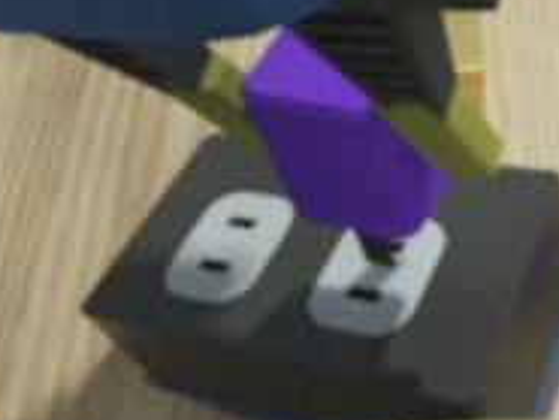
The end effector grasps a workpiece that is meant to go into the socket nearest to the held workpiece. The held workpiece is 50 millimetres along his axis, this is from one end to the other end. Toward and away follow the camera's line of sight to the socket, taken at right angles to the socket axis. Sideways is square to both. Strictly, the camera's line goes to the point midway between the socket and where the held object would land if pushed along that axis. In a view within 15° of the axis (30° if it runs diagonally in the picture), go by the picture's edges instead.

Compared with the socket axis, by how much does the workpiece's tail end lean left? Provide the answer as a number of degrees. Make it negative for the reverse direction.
-5

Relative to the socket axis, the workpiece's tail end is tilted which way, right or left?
right

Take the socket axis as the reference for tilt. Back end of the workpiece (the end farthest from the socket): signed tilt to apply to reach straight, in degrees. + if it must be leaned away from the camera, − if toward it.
6°
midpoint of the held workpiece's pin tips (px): x=394, y=239
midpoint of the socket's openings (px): x=376, y=269
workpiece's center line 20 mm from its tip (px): x=372, y=176
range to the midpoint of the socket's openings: 17.9 cm
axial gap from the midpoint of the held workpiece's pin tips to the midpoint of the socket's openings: 8.2 mm
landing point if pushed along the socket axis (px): x=406, y=262
